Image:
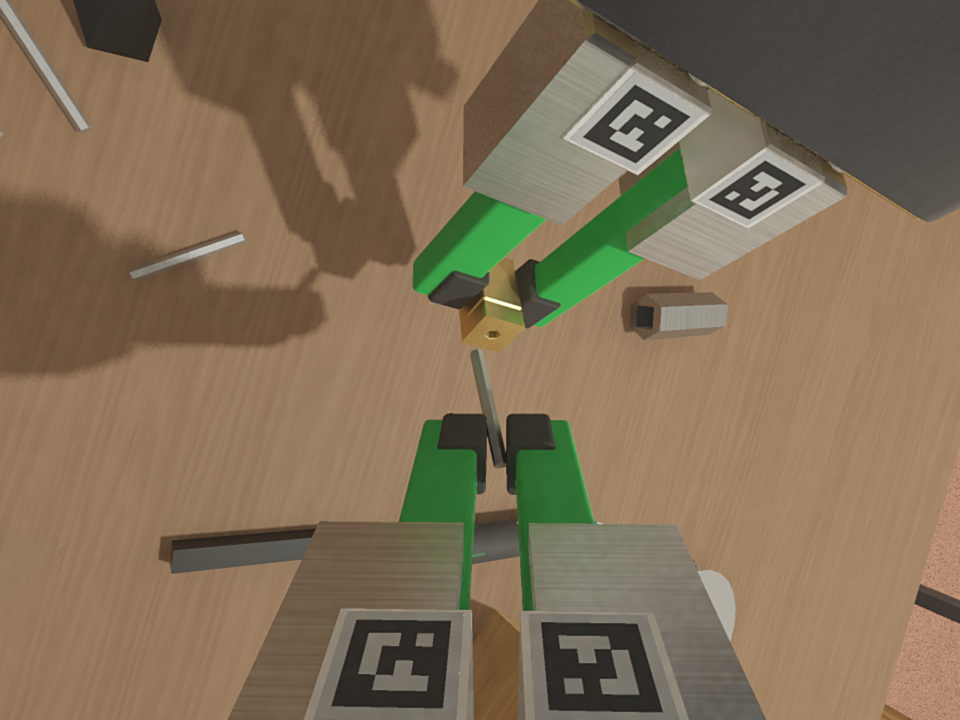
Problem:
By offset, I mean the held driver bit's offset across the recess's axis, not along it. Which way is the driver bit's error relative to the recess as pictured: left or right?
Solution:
Left

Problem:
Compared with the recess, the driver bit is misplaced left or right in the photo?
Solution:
Left

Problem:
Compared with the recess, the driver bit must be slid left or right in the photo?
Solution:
Right

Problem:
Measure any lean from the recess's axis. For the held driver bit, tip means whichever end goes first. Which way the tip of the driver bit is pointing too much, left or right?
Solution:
It points too much to the left.
